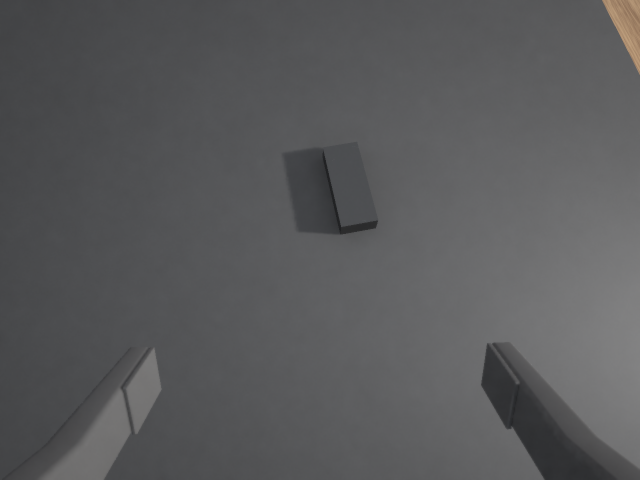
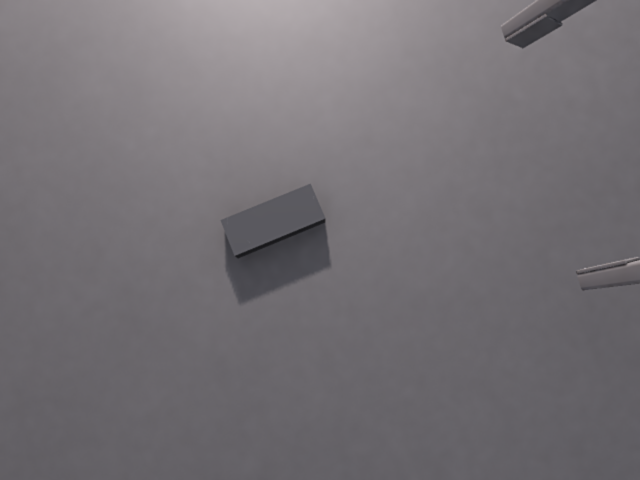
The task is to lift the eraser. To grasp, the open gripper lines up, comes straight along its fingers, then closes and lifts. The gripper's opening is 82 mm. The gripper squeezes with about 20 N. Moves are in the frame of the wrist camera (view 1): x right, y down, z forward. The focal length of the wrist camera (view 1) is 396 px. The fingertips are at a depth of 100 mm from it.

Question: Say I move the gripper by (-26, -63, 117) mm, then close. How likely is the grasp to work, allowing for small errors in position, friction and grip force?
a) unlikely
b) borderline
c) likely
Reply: a
